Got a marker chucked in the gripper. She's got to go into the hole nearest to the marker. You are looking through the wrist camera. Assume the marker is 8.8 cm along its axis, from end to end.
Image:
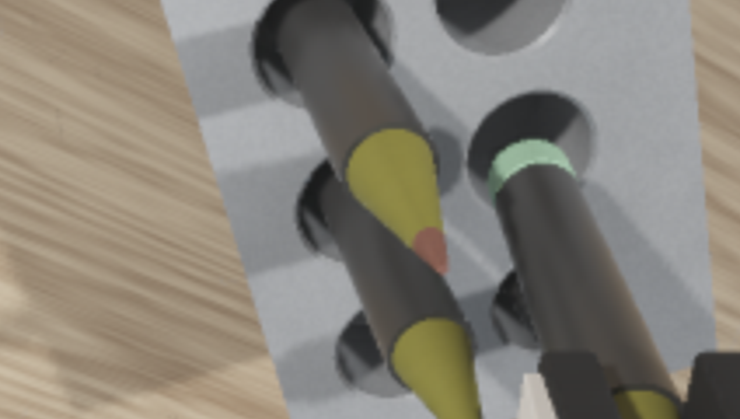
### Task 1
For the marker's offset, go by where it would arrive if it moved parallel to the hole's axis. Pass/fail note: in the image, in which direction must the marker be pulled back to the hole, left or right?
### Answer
Right
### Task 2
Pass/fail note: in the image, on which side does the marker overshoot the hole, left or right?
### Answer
Left
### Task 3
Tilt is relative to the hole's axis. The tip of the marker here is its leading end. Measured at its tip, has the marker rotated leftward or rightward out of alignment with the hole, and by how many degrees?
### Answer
Rightward, 8.3°
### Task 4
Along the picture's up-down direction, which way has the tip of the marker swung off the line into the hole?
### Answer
Downward
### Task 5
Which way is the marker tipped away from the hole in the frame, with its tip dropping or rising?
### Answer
dropping
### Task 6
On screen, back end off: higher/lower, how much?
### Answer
Higher, 1.7°
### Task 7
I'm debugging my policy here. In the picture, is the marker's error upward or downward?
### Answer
Upward
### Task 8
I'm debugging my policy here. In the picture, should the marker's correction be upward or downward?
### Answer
Downward
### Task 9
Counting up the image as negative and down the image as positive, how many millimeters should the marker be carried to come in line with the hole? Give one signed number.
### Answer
+1.9 mm
